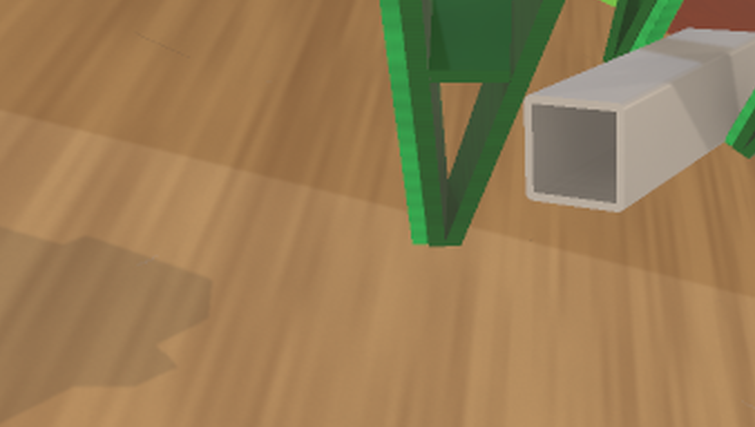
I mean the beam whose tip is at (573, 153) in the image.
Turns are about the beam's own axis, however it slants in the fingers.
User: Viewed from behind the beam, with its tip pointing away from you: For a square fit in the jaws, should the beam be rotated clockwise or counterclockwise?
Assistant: counterclockwise
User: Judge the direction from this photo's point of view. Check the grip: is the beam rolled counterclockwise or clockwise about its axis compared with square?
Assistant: counterclockwise
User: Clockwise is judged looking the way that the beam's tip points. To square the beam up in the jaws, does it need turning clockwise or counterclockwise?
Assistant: counterclockwise
